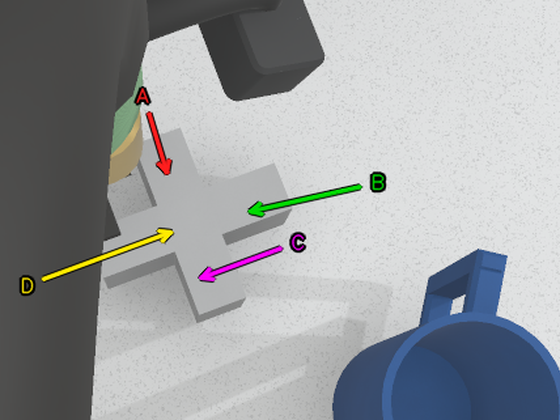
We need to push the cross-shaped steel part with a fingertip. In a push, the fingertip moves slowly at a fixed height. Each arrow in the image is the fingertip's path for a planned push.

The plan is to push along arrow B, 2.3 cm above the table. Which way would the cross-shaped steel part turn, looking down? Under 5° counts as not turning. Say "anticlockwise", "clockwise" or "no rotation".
no rotation
